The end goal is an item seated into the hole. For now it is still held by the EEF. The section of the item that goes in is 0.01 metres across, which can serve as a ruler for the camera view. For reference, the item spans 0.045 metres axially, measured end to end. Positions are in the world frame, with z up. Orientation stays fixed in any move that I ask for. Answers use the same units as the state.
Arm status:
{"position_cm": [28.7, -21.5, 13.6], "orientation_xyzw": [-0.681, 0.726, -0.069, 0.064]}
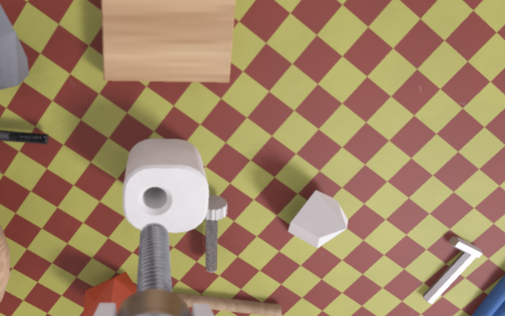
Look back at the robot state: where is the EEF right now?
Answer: [28.7, -21.5, 13.6]
